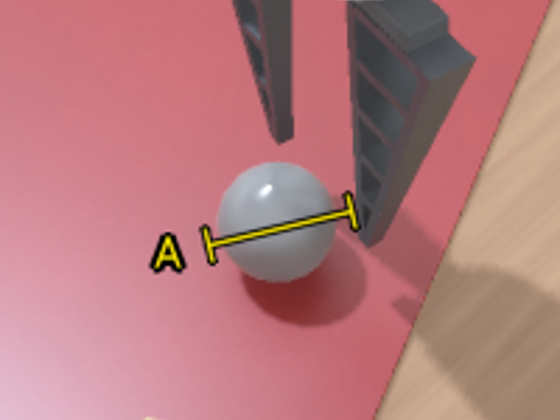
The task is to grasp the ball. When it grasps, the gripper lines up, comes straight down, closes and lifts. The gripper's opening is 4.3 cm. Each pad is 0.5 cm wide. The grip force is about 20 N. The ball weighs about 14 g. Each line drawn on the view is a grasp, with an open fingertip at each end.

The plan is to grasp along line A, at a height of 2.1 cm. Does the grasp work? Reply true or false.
true
